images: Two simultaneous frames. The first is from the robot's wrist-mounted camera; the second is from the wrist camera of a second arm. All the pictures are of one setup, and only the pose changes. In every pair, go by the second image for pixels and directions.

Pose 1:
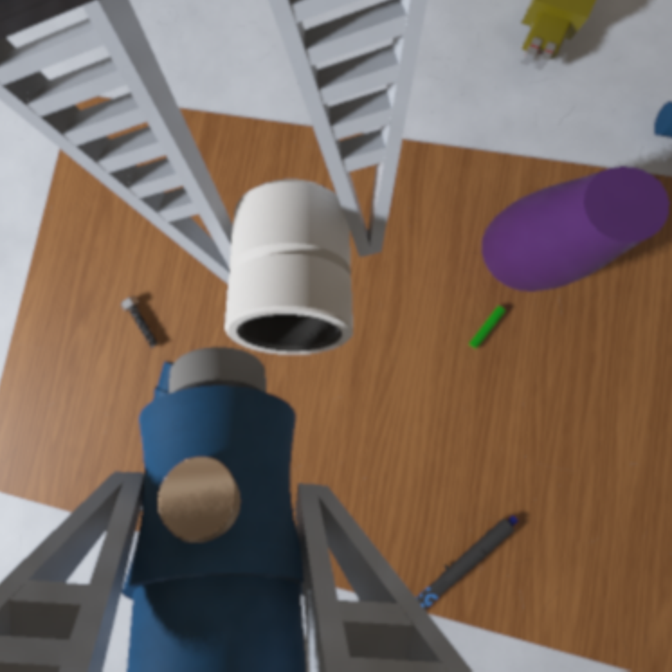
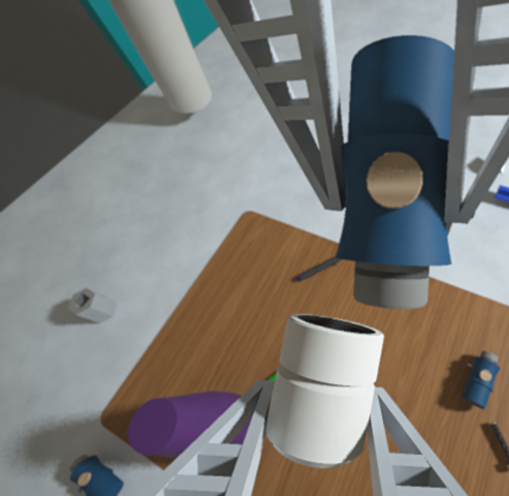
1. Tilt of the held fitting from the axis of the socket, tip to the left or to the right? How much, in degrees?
7° right
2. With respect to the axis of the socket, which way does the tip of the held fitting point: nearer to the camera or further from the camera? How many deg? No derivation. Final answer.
9° further
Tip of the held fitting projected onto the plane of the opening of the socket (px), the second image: [383, 337]

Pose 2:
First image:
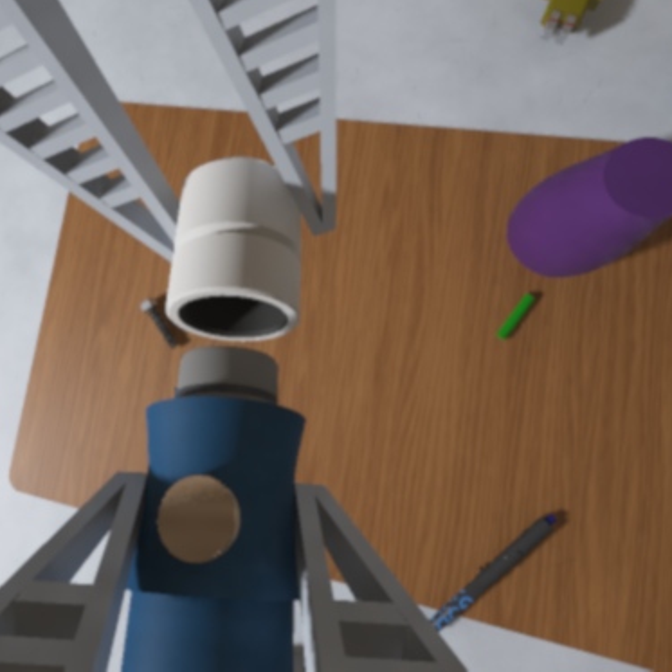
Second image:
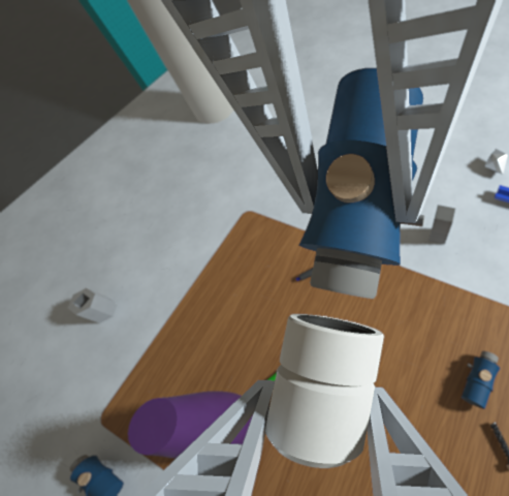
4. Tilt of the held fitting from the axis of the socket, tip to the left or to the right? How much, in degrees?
0°
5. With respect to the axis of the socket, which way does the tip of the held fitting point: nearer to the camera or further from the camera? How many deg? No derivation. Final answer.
0°
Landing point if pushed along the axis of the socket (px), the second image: [336, 323]

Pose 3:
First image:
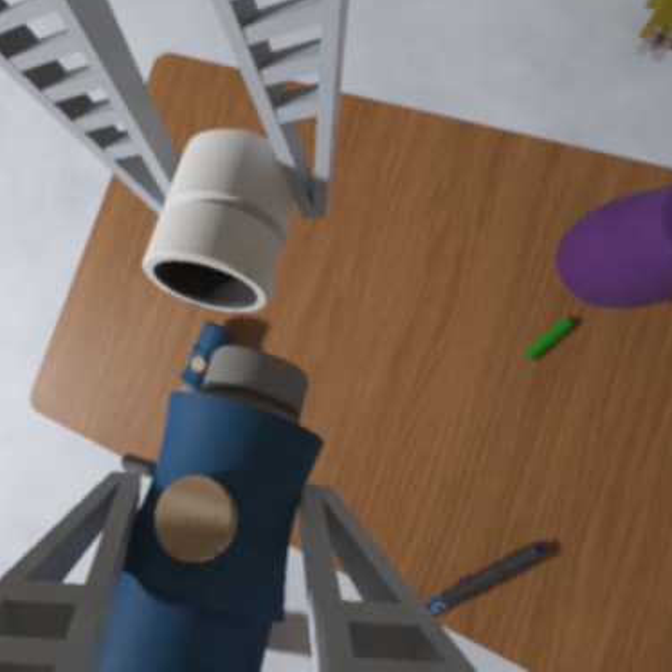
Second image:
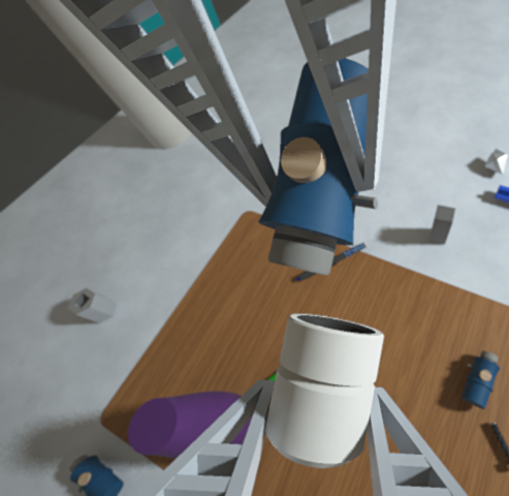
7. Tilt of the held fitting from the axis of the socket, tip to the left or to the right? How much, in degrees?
2° left
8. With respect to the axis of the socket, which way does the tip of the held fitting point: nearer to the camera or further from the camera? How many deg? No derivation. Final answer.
1° further
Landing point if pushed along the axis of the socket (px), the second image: [289, 312]

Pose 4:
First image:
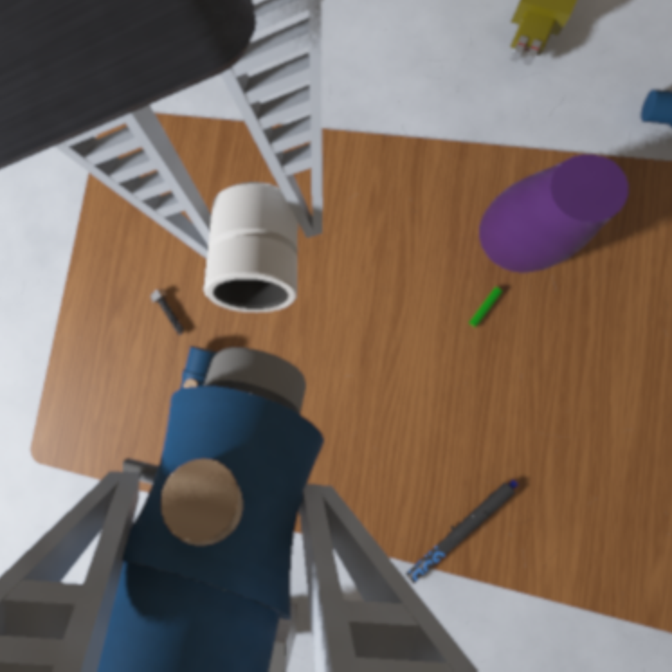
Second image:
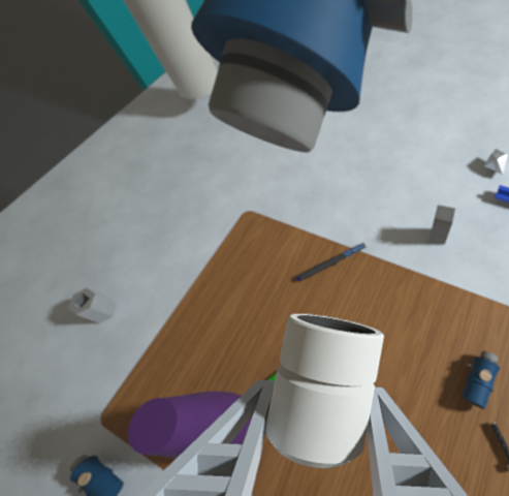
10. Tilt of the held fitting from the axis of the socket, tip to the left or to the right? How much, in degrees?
7° left
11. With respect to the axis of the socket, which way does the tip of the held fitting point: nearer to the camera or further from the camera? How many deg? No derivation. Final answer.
12° further
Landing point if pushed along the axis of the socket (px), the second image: [217, 330]

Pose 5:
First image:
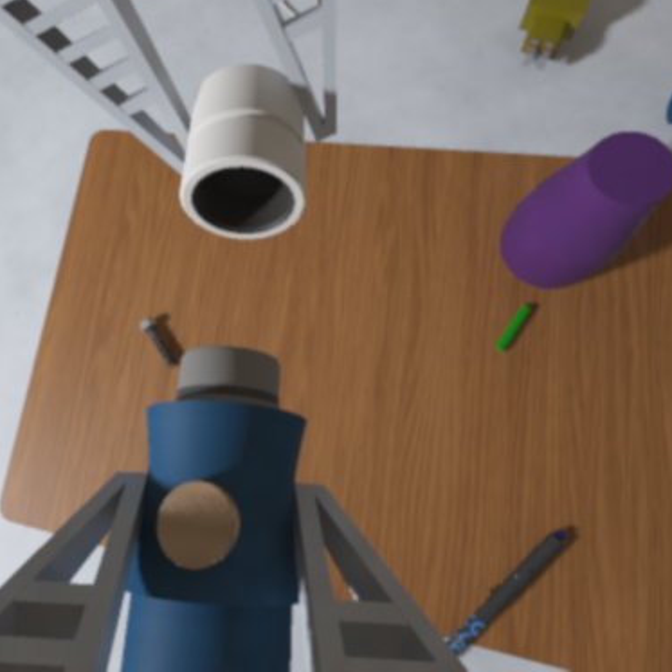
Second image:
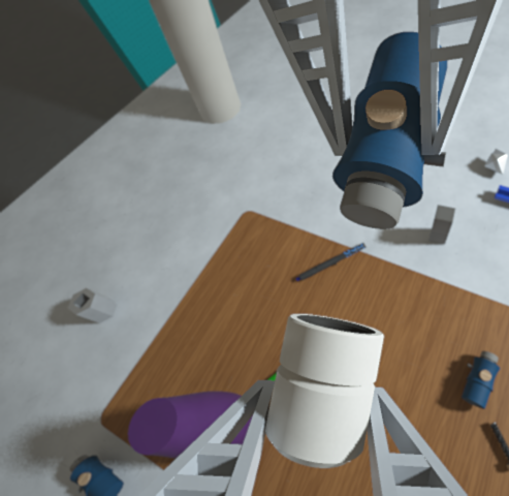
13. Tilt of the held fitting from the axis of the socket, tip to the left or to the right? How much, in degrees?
5° left
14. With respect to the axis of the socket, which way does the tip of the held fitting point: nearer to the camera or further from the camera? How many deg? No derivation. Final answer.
9° nearer
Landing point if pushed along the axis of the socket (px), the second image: [348, 323]

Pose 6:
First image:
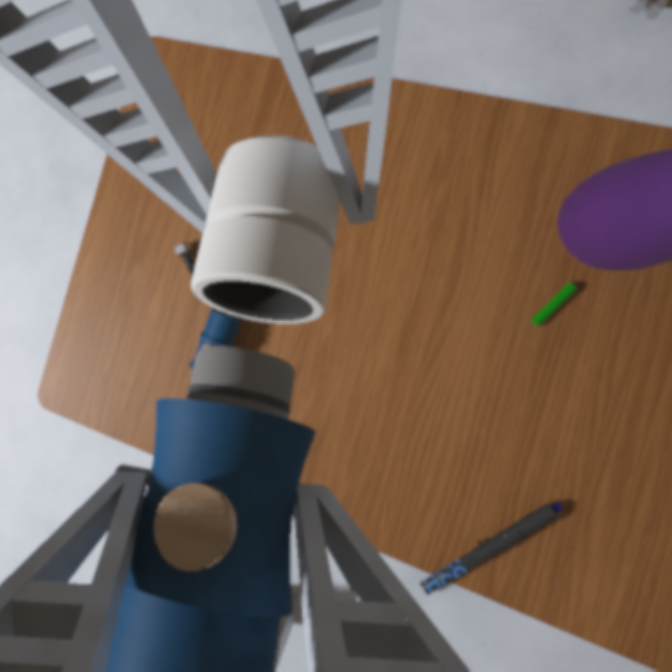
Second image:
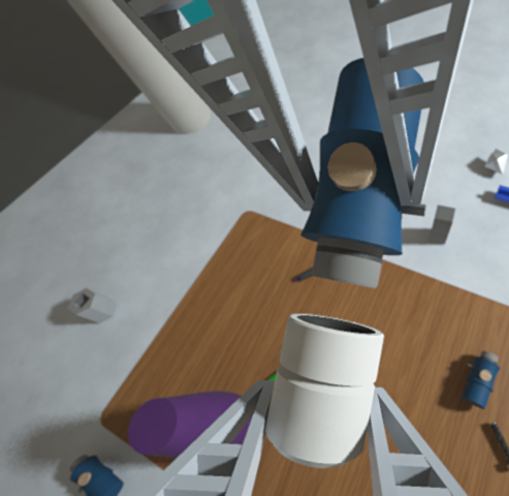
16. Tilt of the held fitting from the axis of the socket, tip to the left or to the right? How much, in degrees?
0°
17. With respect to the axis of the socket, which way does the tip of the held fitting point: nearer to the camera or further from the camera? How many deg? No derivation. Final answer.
0°
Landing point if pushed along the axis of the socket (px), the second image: [335, 324]
